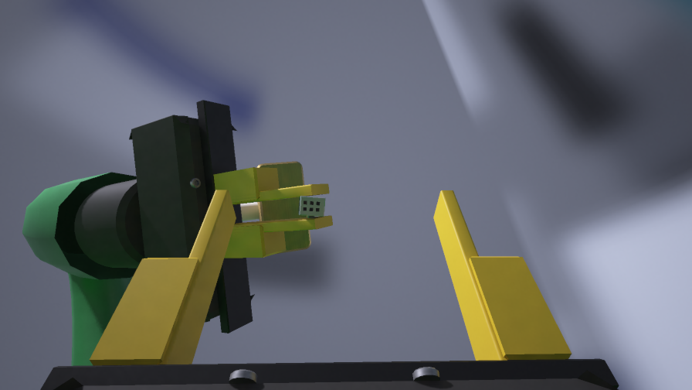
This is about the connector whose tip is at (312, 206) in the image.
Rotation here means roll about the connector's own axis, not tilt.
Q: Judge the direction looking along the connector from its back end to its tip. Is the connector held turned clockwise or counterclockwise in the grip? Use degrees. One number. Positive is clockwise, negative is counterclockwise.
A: -10
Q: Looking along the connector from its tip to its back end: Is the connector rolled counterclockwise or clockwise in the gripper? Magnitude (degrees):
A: clockwise, 10 degrees
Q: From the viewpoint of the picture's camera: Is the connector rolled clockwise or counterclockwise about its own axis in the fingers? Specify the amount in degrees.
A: clockwise, 10 degrees
